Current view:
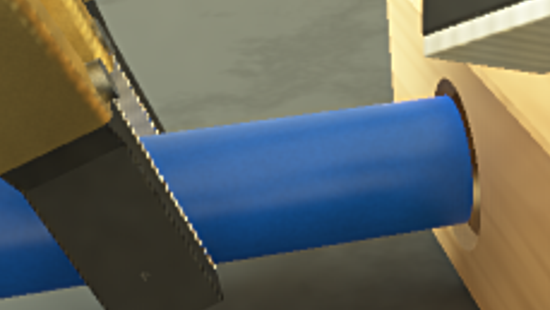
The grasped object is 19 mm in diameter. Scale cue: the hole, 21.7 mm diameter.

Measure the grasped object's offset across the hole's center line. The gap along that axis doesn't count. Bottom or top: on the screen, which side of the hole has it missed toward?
top
